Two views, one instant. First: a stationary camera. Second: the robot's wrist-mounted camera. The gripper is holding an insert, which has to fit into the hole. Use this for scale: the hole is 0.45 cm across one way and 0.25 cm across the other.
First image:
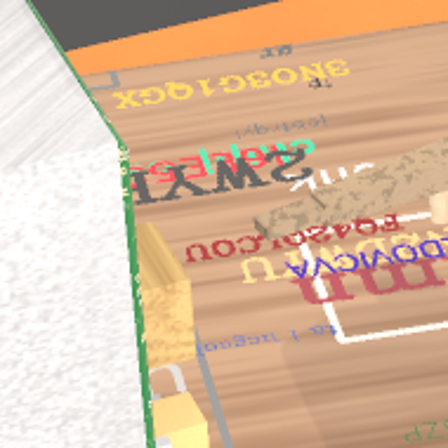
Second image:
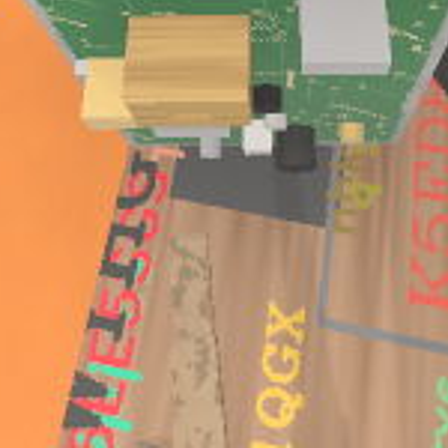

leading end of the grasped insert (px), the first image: x=260, y=229
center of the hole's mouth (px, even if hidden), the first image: x=175, y=287
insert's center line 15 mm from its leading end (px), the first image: x=356, y=195
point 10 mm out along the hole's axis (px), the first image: x=244, y=269
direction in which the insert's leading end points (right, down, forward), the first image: [-0.91, 0.28, -0.31]
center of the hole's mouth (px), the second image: x=190, y=114
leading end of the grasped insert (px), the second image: x=188, y=235
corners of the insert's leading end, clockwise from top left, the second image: x=168, y=236, x=206, y=231, x=207, y=233, x=170, y=239
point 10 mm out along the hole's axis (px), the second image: x=185, y=210
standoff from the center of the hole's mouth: 13.0 mm
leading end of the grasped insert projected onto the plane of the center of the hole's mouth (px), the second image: x=194, y=103
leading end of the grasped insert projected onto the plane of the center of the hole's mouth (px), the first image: x=170, y=252

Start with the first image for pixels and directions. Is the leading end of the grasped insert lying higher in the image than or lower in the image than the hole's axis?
higher

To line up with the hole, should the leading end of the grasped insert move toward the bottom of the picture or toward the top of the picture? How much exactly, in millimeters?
4.7 mm down

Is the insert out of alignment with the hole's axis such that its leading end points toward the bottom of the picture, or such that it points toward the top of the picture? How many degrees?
4° down

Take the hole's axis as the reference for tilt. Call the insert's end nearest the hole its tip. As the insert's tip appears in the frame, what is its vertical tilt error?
Tip tilted down

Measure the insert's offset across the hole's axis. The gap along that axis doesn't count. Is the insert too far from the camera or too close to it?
Too close to the camera, by 2.3 mm.

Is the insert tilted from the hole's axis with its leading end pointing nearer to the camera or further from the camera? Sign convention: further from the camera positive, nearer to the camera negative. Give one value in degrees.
-6

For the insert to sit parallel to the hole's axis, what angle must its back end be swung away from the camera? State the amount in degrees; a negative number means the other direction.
-6

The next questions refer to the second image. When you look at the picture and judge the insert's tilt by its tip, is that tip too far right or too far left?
The tip is too far left.

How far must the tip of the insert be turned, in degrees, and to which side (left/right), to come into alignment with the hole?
7 degrees, right

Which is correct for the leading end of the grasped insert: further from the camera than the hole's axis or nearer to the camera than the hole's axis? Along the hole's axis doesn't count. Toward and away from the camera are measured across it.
nearer
